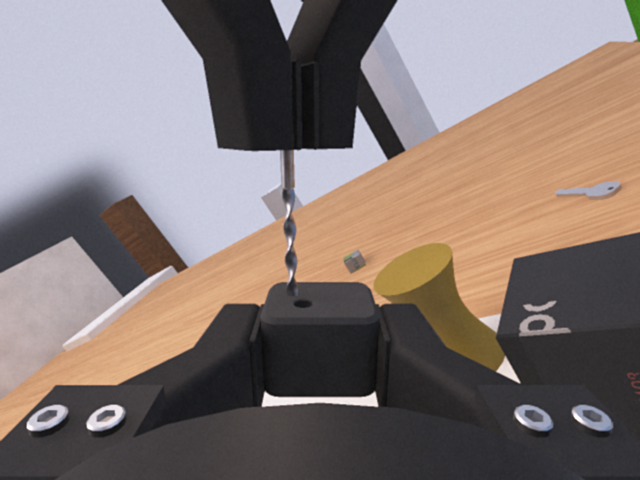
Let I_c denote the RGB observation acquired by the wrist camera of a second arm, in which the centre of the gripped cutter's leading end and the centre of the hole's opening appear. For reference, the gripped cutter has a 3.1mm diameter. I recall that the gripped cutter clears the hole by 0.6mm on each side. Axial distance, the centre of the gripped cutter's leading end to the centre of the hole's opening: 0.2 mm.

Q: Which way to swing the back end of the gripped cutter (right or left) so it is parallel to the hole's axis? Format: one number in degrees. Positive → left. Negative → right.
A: -1

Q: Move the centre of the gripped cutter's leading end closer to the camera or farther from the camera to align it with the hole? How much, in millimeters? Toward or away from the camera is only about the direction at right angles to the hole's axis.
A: Closer, 4.4 mm

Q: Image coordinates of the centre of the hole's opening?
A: (303, 303)

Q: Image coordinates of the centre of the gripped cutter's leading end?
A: (292, 295)

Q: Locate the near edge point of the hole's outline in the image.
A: (303, 307)

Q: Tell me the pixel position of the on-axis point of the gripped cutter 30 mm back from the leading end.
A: (287, 171)

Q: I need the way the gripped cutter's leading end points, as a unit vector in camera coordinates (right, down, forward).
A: [0.02, 0.97, 0.25]

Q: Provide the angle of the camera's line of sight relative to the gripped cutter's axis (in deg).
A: 67°

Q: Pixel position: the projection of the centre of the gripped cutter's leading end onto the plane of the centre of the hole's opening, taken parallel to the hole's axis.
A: (292, 295)
